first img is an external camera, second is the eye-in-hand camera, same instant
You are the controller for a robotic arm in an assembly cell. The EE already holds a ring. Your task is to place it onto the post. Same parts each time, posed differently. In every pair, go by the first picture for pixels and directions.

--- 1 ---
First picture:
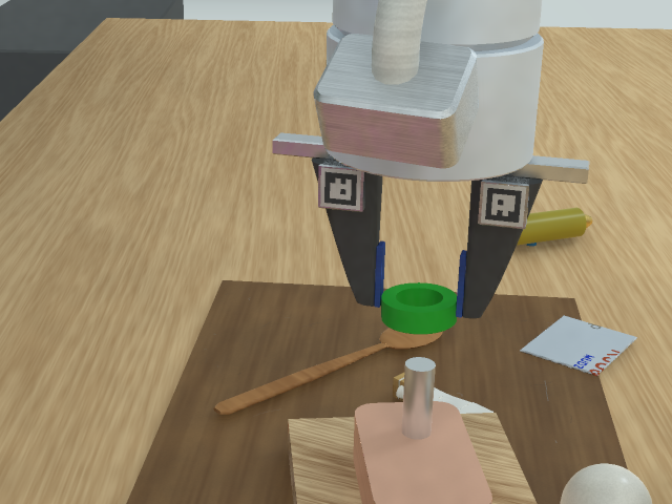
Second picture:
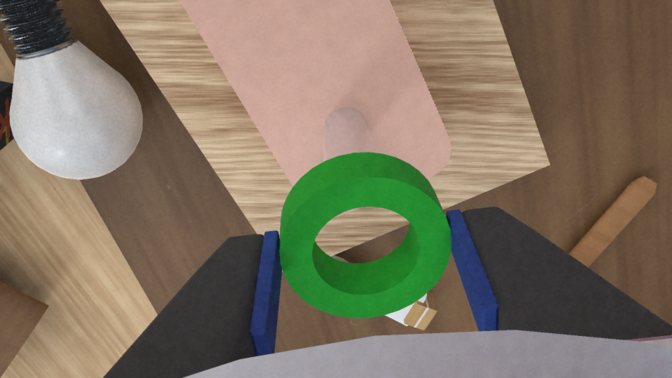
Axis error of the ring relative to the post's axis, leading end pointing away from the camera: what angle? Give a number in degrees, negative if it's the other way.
-1
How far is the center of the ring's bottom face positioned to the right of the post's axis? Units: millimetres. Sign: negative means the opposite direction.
-2
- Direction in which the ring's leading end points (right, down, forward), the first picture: [0.01, 0.94, 0.35]

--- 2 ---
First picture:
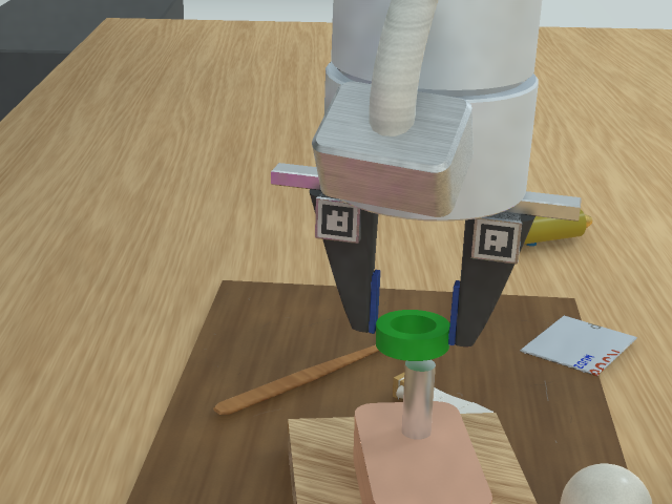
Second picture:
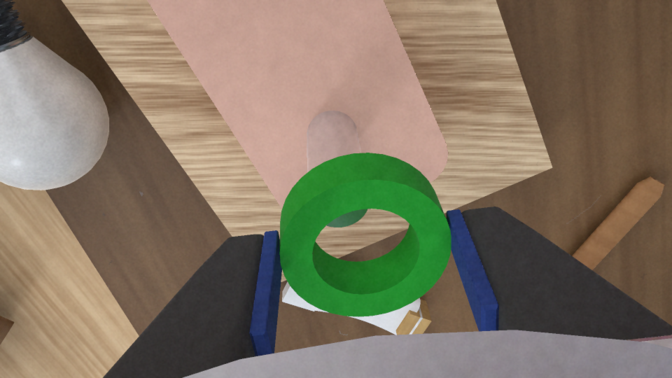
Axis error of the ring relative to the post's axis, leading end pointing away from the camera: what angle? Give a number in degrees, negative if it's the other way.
-2
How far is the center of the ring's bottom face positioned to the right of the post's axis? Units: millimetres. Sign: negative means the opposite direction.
-4
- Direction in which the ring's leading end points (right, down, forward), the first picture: [-0.01, 0.94, 0.35]

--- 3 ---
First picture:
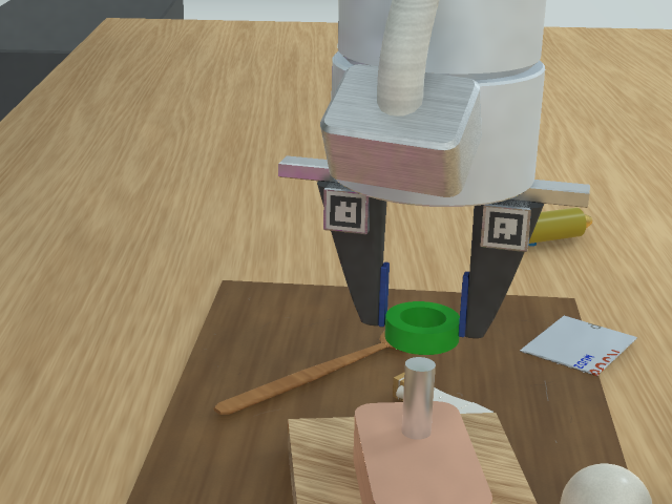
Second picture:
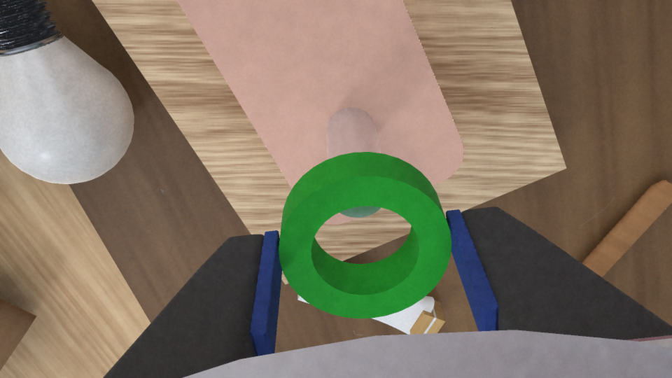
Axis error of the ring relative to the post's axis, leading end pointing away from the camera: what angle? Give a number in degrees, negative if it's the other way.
0
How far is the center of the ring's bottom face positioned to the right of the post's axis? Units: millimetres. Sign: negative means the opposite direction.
0
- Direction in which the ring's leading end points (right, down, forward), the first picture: [-0.02, 0.92, 0.38]

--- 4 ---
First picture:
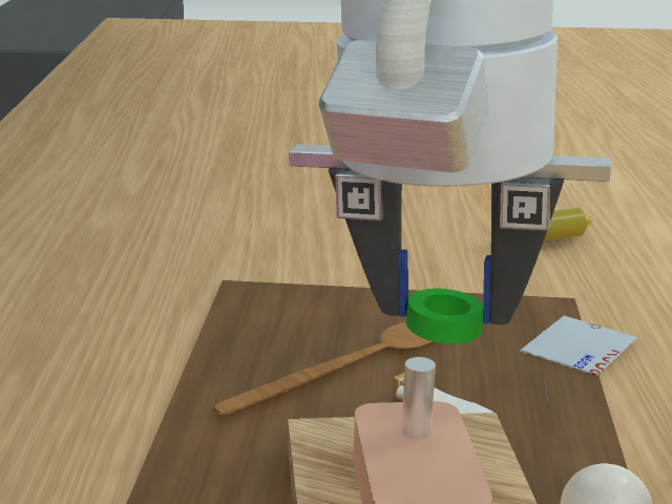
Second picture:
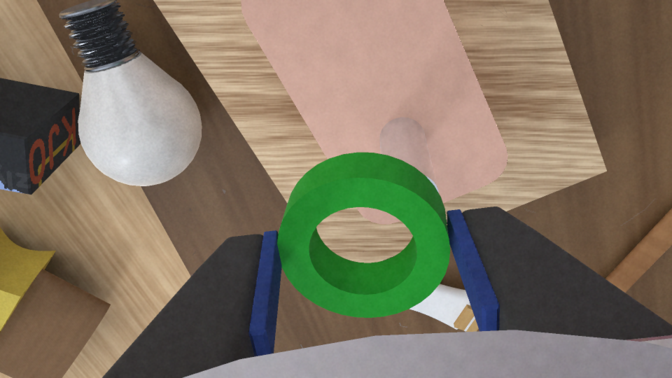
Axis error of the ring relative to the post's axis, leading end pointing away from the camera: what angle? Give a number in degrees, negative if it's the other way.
0
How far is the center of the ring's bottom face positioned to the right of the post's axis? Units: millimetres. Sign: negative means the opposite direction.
+8
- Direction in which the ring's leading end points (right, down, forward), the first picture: [-0.08, 0.92, 0.39]

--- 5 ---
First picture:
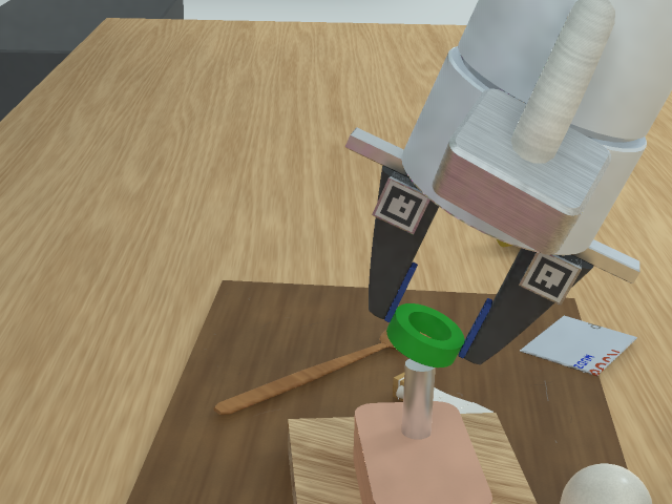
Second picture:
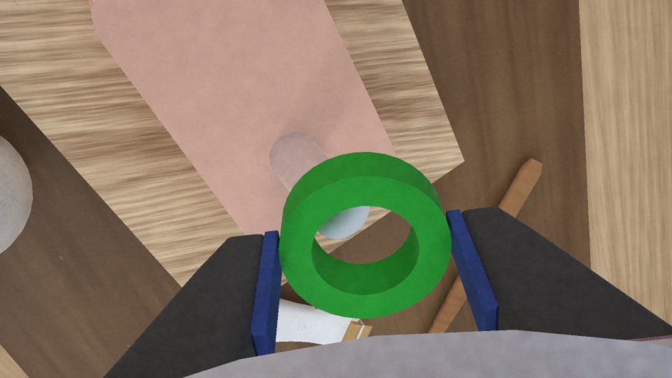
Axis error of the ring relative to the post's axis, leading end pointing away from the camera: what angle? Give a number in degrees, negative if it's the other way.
+4
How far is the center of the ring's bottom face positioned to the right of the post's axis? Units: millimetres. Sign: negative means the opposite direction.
0
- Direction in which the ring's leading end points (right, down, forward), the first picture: [-0.37, 0.82, 0.44]
